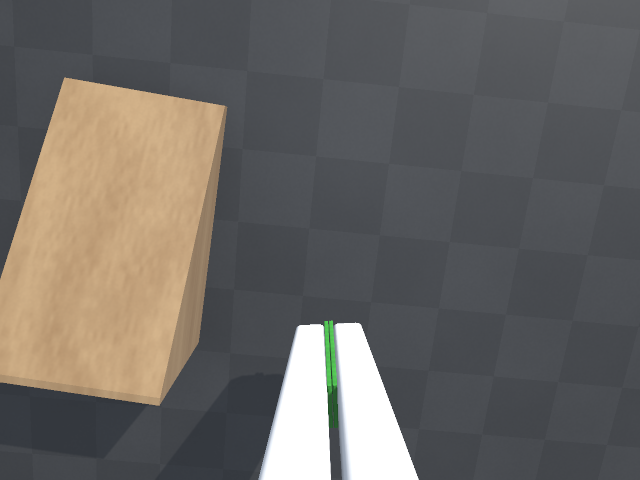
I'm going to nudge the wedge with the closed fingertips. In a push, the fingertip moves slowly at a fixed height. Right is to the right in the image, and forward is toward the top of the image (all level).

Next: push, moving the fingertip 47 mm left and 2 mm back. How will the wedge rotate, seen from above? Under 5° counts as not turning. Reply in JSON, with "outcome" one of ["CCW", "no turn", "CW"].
{"outcome": "CW"}
